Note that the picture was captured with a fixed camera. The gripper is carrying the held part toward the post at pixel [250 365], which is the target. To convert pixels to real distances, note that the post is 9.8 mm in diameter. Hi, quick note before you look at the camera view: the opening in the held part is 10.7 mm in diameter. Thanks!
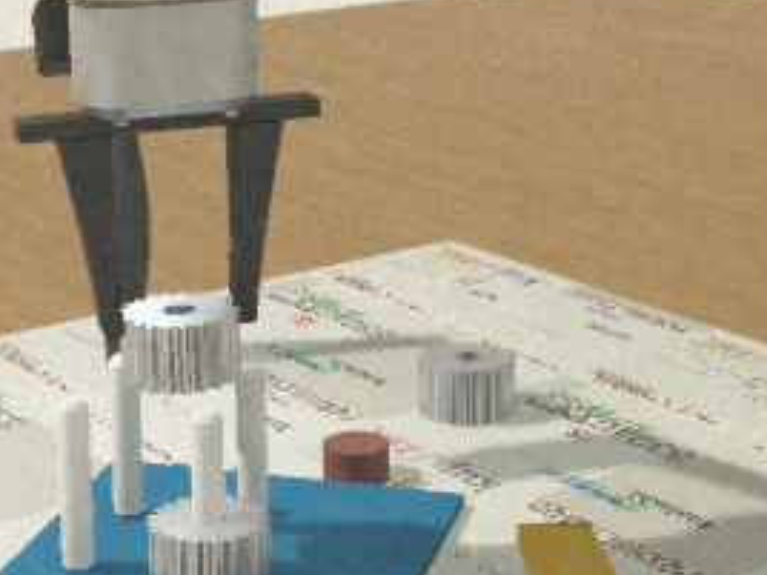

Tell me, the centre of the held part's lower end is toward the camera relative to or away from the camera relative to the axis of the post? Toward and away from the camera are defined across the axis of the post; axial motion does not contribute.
Toward
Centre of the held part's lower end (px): (181, 375)
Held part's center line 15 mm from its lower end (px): (179, 329)
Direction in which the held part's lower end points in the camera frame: [0.03, 0.98, 0.19]
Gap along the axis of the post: 2.5 mm
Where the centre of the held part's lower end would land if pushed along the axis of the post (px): (181, 383)
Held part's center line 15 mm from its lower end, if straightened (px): (180, 329)
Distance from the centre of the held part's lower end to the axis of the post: 26.2 mm
